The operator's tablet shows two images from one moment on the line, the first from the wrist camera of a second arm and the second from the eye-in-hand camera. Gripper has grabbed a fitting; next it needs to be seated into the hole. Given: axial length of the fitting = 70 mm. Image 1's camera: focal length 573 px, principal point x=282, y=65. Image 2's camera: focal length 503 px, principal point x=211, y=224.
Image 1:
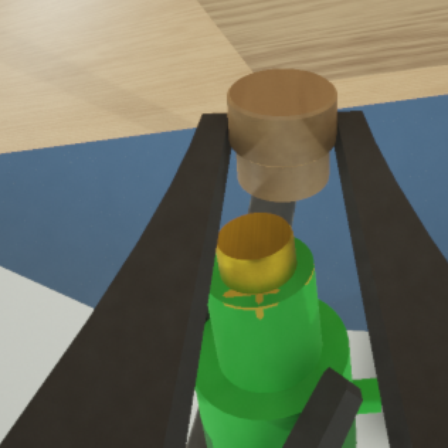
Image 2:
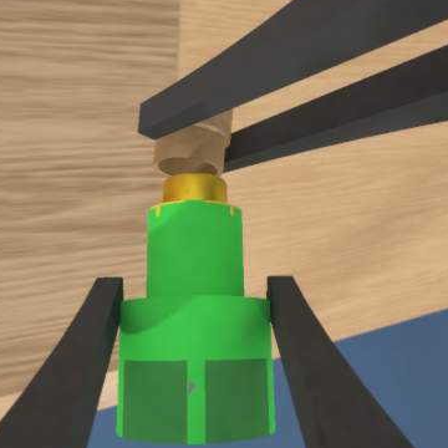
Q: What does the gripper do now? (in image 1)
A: Tilt the fitting's back end 4.9° left and 4.1° to the far side, pivoting on its tip. Shift the fitting 7.8 mm right and 12.1 mm to the far side. Then push it straight in.
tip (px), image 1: x=253, y=235
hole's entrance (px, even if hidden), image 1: x=283, y=173
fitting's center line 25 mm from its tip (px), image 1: x=265, y=314
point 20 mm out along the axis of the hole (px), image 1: x=284, y=234
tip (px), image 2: x=194, y=183
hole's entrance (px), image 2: x=187, y=169
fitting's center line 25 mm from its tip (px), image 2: x=195, y=264
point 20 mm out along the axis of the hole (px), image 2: x=180, y=226
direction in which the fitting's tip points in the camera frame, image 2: [-0.01, -0.97, 0.24]
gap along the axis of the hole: 9.5 mm
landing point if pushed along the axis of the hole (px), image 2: x=198, y=154
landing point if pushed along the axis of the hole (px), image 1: x=252, y=203
